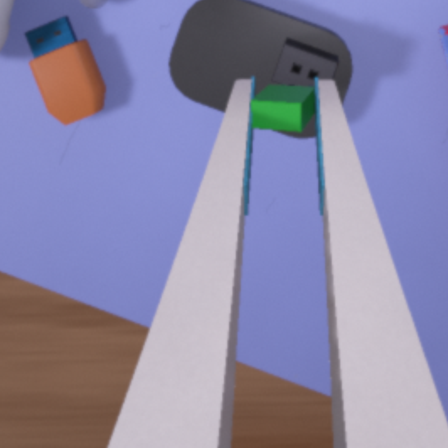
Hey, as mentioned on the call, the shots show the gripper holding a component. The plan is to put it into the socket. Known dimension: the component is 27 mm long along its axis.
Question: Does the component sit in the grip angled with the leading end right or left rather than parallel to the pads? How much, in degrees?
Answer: right, 13°
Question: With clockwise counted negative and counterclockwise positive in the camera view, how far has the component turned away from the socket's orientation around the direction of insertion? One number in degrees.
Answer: +19°
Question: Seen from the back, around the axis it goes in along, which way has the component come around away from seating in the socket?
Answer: Counterclockwise
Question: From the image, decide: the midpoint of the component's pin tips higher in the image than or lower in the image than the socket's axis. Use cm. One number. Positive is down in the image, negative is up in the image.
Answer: 0.0
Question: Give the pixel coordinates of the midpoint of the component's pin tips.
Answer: (301, 87)
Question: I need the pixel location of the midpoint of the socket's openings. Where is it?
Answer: (304, 71)
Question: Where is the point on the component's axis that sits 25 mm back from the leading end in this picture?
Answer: (278, 113)
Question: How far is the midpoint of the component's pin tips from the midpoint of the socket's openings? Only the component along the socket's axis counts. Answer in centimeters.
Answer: Hard to tell from nearly end-on: roughly 1 to 2.9 cm. A side view would help.
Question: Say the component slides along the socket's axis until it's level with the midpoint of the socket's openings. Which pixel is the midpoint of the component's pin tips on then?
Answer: (304, 72)
